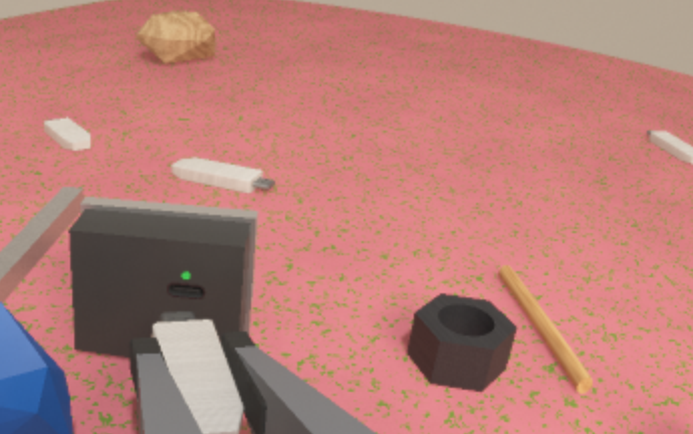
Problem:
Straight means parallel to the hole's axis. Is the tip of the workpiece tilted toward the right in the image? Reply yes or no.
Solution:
no

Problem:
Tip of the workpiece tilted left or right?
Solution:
Left

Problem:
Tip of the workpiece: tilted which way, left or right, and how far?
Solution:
20.3° to the left

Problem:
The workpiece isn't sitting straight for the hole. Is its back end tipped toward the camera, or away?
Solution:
Toward

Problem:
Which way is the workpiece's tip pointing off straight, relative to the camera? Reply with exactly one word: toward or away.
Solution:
away

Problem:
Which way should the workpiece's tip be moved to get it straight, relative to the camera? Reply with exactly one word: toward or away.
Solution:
toward
